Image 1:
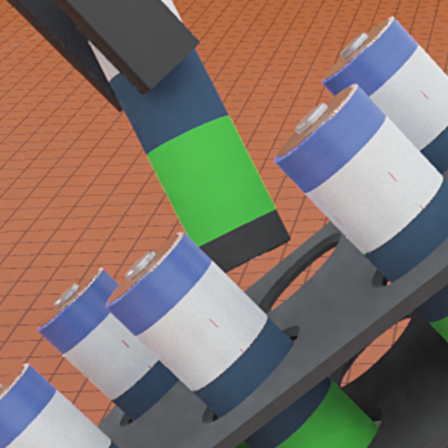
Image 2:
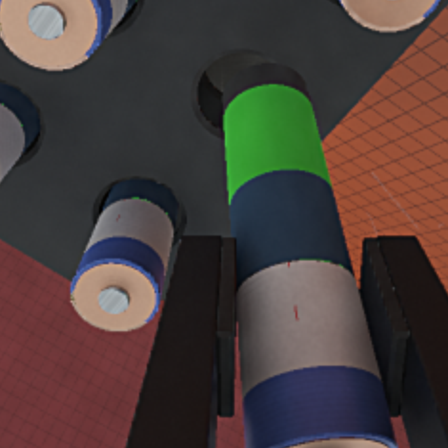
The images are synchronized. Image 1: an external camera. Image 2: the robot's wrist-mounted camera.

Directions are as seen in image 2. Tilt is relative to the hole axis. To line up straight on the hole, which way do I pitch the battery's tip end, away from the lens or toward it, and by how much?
Away from the lens, 19°

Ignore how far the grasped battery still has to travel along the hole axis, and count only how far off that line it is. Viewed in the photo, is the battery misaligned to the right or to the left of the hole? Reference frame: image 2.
Right

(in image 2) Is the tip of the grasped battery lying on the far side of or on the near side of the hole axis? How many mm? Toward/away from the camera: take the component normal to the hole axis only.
3.7 mm to the near side

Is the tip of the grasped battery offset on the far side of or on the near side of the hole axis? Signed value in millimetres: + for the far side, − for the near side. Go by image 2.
-3.7

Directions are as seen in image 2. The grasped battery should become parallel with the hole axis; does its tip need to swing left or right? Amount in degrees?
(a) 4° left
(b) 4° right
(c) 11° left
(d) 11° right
b
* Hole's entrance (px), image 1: (298, 273)
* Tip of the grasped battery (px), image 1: (251, 260)
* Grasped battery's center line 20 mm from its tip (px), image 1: (206, 171)
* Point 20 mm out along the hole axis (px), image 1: (228, 202)
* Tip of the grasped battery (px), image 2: (264, 95)
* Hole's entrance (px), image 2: (241, 97)
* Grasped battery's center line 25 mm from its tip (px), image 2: (279, 190)
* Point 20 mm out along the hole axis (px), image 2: (240, 138)
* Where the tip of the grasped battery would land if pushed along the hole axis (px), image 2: (263, 81)
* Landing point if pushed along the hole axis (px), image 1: (278, 287)
